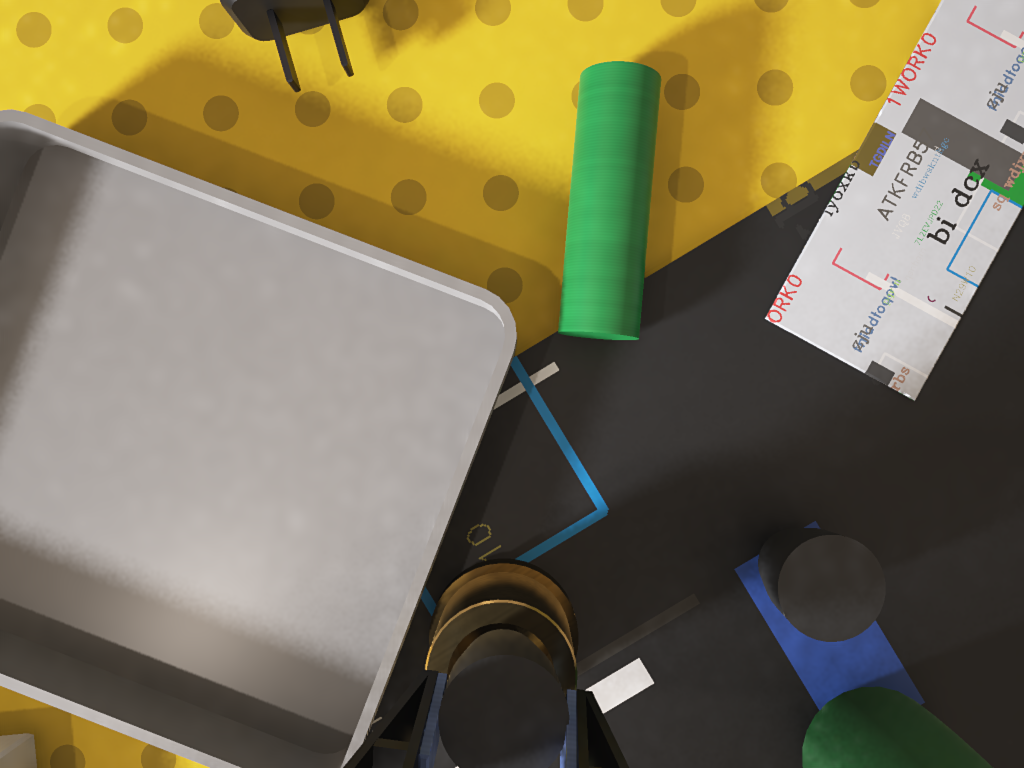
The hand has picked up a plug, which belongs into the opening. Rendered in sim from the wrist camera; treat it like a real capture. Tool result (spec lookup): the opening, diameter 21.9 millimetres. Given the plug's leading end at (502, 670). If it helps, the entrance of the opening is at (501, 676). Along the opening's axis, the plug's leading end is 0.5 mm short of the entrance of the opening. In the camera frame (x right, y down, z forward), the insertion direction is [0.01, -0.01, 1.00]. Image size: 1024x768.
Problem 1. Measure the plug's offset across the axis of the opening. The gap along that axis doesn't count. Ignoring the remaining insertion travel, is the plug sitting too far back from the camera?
No.

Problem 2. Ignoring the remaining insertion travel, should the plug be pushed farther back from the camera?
Yes.

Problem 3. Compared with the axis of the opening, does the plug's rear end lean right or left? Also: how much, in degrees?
right, 2°

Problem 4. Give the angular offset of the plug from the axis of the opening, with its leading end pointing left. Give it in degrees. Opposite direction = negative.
2

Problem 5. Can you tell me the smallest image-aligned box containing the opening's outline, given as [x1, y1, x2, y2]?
[447, 623, 554, 730]

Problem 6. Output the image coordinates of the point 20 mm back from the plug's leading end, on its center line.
(503, 714)

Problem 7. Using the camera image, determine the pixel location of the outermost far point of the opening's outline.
(497, 730)

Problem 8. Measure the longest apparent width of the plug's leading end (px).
83 px

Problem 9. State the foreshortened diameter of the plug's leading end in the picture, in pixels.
81 px

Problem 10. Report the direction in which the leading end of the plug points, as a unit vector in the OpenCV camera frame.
[-0.03, -0.01, 1.00]

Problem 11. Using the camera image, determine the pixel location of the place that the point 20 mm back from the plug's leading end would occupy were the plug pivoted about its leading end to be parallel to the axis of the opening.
(499, 714)

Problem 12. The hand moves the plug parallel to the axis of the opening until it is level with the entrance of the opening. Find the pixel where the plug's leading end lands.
(502, 669)
